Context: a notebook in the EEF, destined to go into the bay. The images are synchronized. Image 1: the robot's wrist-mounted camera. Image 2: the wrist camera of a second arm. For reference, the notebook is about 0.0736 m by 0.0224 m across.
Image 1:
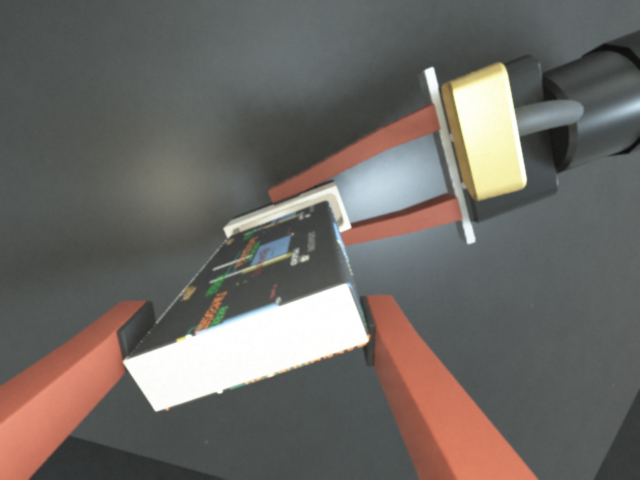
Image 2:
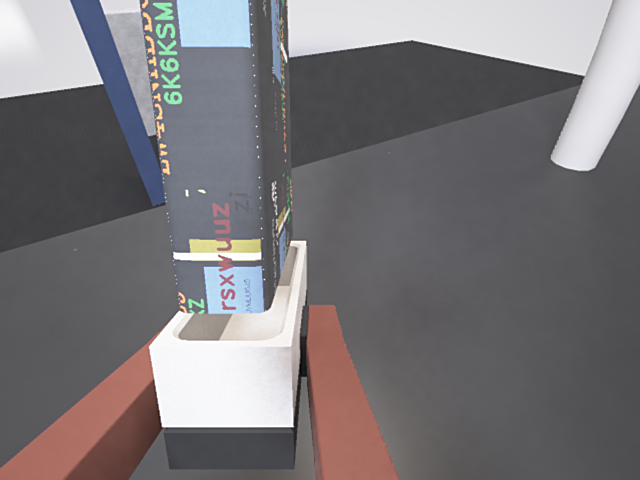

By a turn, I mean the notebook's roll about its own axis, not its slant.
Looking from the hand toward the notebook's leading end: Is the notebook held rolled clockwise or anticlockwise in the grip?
Anticlockwise

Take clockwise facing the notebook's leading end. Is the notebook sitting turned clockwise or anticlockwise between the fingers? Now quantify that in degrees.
Clockwise, 20 degrees

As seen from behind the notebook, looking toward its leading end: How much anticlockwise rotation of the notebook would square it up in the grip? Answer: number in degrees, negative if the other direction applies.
-20

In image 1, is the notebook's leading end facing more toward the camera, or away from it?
Away
